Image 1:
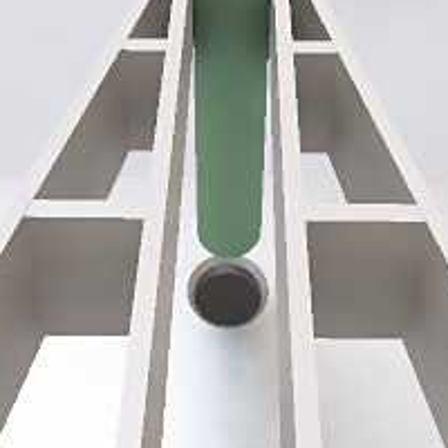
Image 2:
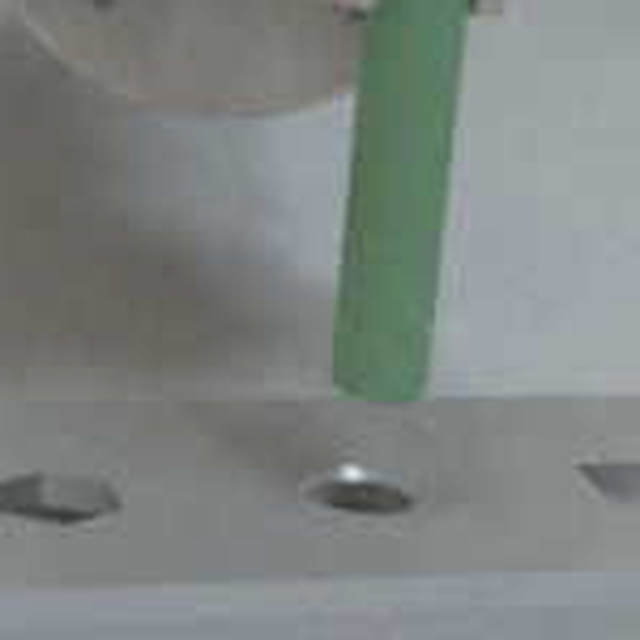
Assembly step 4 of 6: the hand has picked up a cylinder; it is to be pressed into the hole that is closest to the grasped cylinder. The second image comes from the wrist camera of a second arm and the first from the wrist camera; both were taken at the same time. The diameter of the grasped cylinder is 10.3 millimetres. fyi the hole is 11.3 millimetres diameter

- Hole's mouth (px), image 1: (227, 289)
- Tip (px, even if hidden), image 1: (229, 232)
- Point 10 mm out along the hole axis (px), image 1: (229, 249)
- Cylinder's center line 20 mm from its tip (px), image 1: (230, 145)
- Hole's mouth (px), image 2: (362, 490)
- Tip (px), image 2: (377, 391)
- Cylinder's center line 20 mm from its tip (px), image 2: (396, 204)
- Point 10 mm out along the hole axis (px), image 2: (370, 402)
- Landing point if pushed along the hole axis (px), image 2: (367, 496)
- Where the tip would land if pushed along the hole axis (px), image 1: (227, 279)

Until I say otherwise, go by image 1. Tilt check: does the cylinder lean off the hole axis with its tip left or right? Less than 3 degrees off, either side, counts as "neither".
neither

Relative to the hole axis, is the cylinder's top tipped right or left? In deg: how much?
1 degree left

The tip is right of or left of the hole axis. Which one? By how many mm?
0.1 mm left

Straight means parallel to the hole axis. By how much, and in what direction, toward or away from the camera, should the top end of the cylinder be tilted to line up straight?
2° away from the camera

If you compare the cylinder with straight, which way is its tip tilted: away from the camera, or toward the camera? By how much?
Away from the camera, 2 degrees

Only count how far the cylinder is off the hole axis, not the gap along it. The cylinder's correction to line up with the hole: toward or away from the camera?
Toward

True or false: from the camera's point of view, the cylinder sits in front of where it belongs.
False

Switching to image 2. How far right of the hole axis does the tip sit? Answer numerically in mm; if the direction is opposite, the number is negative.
+0.6

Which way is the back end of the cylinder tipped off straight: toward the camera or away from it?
The back end is tipped away from the camera.
